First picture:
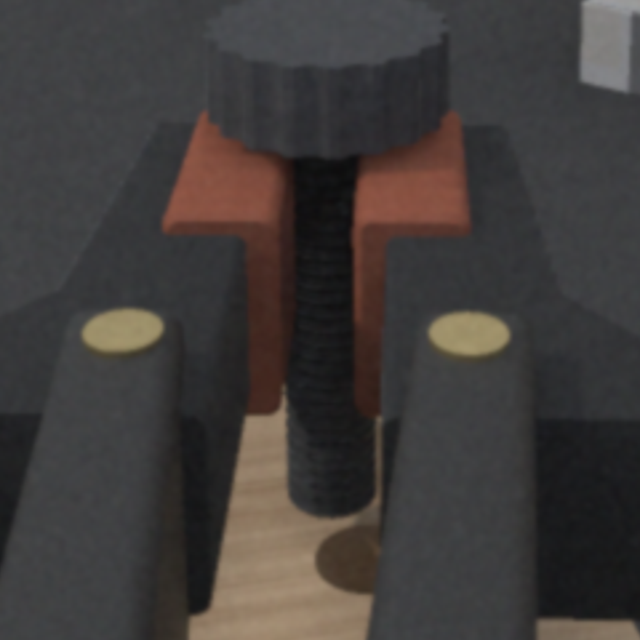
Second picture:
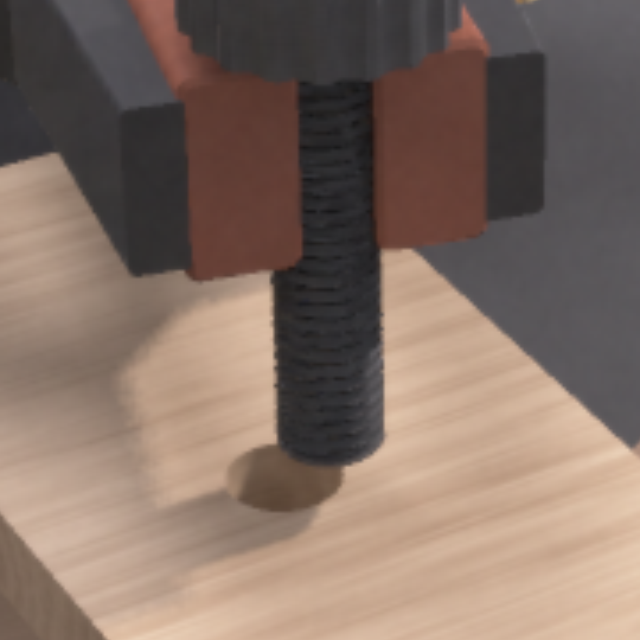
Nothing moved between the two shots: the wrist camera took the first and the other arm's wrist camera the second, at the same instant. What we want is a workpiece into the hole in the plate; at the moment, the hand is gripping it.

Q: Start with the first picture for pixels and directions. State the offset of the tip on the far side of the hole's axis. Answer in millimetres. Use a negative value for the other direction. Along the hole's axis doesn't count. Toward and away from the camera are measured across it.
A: 2.8

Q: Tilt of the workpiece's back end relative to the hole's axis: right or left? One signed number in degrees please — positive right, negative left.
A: 0

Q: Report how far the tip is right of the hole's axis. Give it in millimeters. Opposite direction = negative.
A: -2.8
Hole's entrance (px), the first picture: [365, 558]
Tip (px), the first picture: [332, 491]
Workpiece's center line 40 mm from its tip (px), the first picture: [327, 51]
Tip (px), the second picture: [331, 439]
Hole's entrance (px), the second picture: [284, 476]
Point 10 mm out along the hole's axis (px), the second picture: [280, 364]
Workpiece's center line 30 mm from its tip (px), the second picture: [321, 81]
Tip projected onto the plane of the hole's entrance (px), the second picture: [332, 489]
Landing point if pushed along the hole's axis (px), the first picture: [333, 537]

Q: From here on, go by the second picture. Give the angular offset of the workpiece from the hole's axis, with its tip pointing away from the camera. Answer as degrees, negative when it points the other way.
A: 0
